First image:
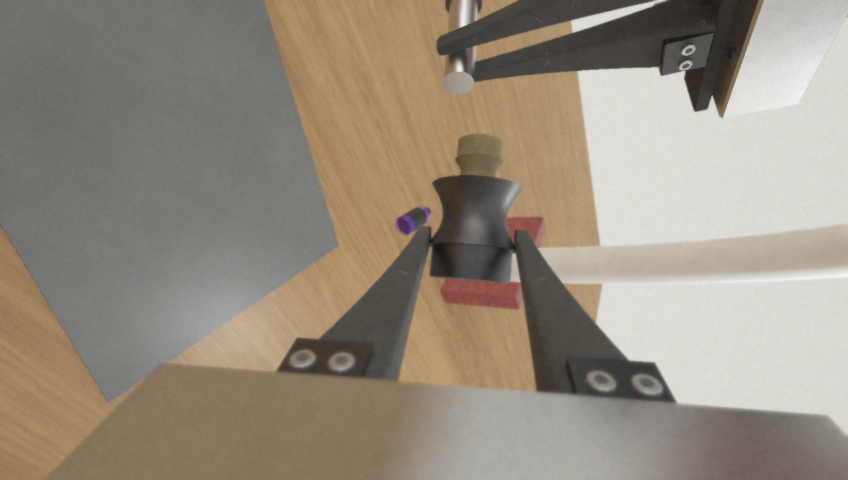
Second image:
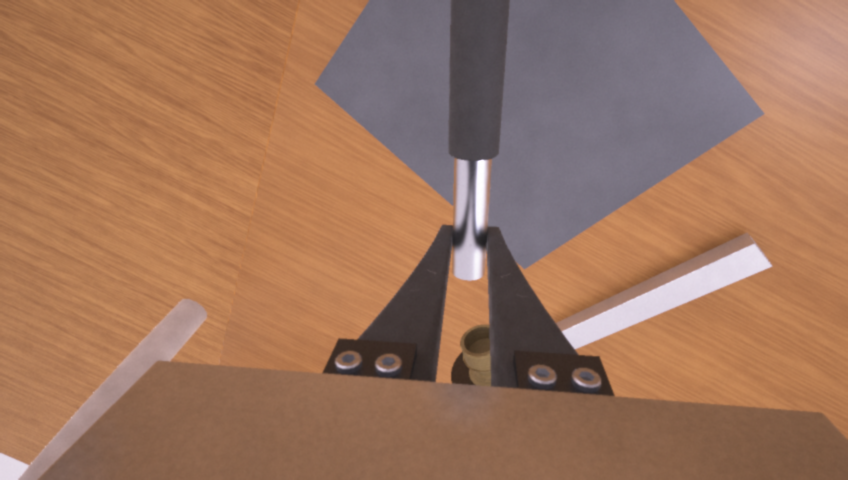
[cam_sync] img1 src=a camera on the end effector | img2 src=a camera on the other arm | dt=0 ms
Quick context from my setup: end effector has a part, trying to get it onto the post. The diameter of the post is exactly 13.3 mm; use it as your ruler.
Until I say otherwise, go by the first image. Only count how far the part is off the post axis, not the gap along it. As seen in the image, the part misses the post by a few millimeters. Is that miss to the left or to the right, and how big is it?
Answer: To the right, 10.2 mm
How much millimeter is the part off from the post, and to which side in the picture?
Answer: 10.2 mm to the right
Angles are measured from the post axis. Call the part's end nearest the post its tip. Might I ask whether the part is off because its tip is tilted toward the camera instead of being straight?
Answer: Yes
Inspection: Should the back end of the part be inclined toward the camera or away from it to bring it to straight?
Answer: The back end should be inclined 17° toward the camera.
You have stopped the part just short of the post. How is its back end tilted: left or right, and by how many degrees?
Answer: Left, 2°
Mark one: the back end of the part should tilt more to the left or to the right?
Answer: right
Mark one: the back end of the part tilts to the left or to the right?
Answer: left
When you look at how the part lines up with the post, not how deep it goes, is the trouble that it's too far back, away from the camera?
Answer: Yes
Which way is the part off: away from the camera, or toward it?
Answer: away
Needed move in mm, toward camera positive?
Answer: 3.4 mm
